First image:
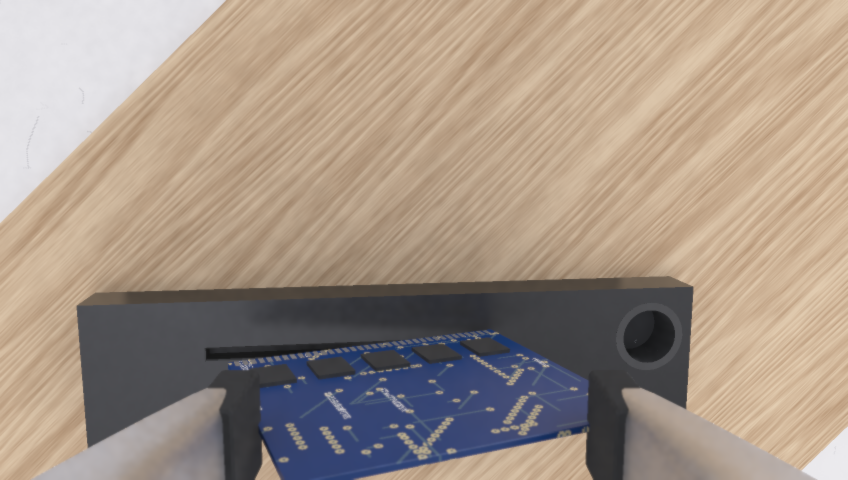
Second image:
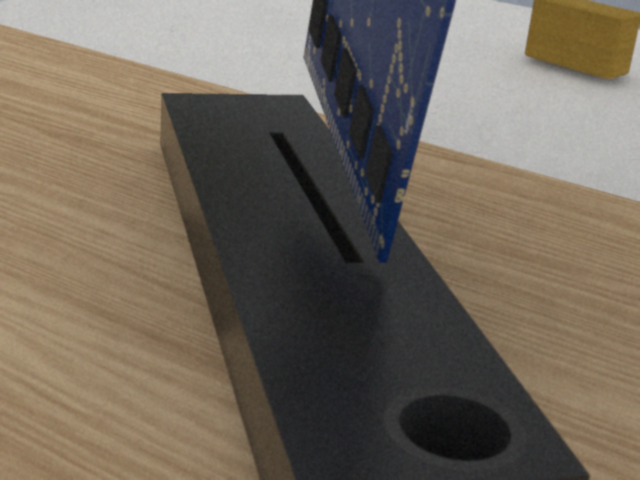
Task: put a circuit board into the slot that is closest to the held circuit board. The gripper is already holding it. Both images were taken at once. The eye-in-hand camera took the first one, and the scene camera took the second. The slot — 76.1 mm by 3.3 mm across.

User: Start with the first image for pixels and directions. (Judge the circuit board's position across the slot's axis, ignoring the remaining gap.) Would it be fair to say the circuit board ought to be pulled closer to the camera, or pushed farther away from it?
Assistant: pushed
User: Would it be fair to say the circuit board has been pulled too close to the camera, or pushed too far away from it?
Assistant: pulled
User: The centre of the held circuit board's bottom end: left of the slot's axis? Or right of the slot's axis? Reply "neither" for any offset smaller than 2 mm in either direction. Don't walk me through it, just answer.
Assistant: right
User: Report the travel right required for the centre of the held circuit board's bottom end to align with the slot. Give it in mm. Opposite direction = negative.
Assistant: -7.4
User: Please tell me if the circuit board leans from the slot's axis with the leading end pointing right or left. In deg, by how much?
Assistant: left, 16 degrees
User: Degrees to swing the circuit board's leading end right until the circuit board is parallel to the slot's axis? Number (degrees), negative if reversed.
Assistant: 16
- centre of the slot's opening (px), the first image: (342, 349)
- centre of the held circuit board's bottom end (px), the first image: (369, 347)
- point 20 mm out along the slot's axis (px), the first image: (343, 372)
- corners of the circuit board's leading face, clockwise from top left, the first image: (234, 361), (485, 329), (485, 335), (234, 367)
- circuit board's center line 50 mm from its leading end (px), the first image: (448, 414)
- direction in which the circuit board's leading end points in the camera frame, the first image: [-0.40, -0.14, 0.91]
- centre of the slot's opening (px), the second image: (309, 187)
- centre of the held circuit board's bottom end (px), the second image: (339, 148)
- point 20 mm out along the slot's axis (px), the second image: (317, 103)
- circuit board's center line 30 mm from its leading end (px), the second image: (365, 25)
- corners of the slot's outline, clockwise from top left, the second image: (269, 132), (282, 132), (362, 261), (346, 262)
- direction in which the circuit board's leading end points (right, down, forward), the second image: [-0.15, 0.76, 0.64]
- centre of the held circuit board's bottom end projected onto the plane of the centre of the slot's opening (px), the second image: (334, 199)
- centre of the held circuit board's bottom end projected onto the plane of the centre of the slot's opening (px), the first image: (366, 334)
